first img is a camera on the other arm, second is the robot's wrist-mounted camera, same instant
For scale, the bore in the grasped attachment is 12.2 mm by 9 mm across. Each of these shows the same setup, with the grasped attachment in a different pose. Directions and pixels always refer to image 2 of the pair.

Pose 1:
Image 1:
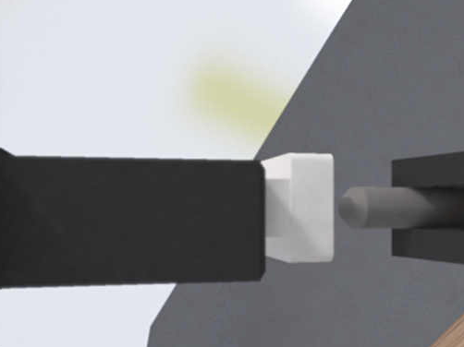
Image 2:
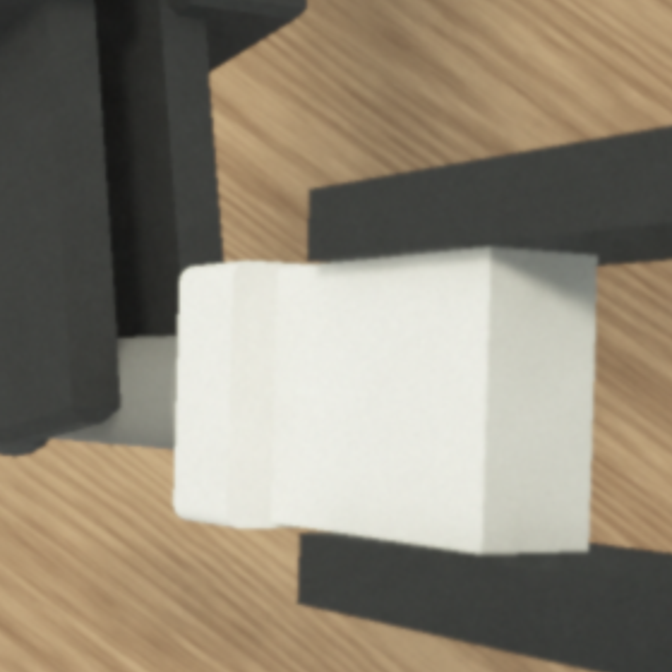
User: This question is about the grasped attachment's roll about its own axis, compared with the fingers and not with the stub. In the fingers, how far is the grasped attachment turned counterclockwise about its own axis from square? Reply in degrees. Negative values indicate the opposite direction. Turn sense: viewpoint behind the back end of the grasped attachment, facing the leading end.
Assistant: 0
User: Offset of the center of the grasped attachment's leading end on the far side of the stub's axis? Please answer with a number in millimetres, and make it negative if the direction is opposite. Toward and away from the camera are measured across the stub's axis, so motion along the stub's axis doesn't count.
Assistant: 0.0
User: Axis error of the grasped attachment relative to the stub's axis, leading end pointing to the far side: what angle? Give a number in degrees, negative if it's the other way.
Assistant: 0
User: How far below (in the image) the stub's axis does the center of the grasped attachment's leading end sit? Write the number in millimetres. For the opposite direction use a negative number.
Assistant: 0.0
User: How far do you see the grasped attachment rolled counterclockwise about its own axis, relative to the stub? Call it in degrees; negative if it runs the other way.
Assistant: 0
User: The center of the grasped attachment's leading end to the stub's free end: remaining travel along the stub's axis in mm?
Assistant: 7.2 mm

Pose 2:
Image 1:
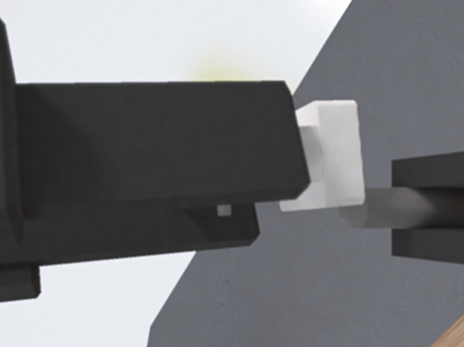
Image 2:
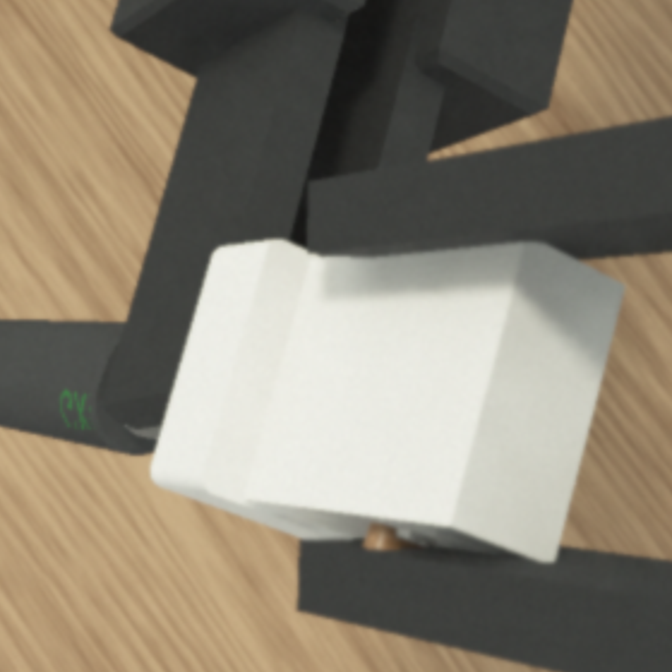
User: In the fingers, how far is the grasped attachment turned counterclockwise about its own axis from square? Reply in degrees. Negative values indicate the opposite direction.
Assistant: -17
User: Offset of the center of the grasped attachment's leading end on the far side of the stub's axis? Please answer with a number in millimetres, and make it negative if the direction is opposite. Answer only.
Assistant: -10.2
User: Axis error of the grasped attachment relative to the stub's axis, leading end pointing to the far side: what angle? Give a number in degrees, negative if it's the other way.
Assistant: -5
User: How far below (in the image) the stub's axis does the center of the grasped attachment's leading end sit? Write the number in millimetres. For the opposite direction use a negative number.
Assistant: -0.9
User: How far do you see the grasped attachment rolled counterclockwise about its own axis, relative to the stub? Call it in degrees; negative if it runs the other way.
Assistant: 2
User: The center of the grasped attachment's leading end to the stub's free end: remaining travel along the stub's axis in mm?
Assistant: 1.8 mm

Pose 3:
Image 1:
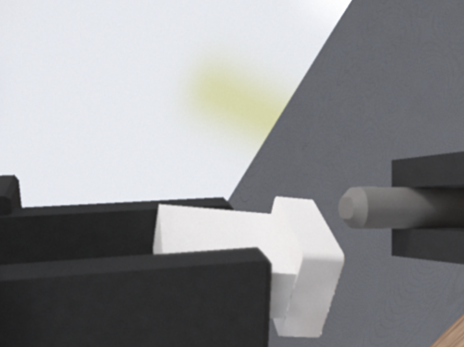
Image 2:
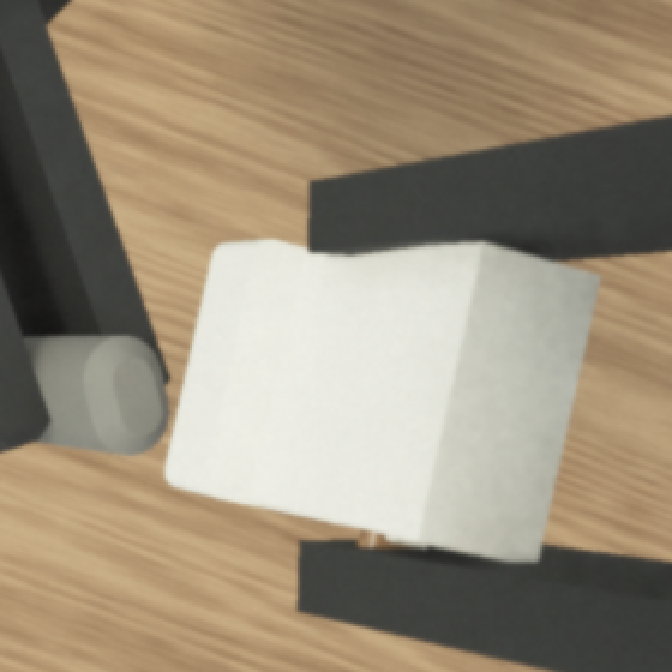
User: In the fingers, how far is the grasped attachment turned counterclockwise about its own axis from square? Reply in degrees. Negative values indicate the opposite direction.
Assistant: -11
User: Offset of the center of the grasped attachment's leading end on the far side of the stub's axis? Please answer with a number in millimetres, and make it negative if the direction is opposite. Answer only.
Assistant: 12.0
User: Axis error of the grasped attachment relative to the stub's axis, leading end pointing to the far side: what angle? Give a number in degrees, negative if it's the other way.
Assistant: 5
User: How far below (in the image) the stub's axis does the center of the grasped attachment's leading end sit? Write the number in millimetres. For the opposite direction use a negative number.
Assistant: -1.9
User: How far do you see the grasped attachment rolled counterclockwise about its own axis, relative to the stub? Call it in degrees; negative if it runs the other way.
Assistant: -29
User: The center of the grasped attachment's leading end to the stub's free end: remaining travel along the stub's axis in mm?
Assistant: 5.5 mm
